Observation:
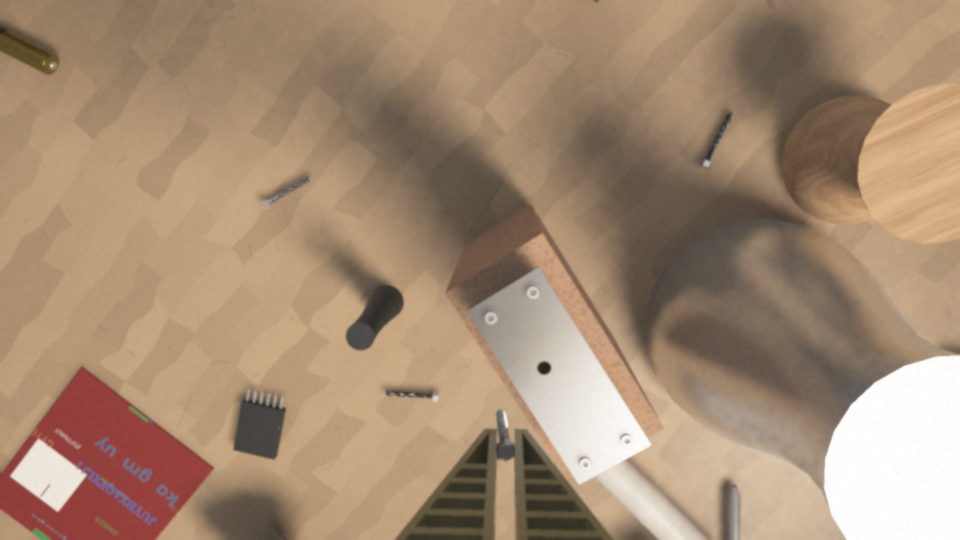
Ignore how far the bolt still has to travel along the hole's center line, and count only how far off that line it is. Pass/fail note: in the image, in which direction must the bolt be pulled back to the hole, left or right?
Right
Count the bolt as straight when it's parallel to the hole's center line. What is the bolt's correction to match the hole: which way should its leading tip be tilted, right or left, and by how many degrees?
Right, 4 degrees
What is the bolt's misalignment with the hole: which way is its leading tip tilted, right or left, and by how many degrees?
Left, 4 degrees
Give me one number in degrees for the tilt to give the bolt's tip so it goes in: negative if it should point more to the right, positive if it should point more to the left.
-4°
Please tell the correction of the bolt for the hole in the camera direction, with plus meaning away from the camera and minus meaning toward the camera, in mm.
-11 mm
